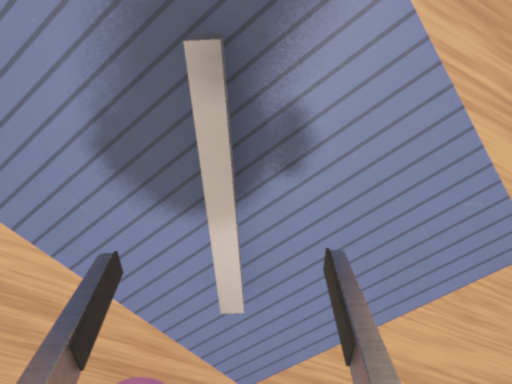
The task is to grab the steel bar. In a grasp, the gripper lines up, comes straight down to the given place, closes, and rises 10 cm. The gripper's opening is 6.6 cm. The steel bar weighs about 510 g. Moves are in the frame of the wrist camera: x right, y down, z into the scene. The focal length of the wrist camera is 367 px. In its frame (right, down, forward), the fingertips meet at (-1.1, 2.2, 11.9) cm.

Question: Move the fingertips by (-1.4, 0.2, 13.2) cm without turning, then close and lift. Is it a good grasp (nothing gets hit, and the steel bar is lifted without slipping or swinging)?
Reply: Yes.
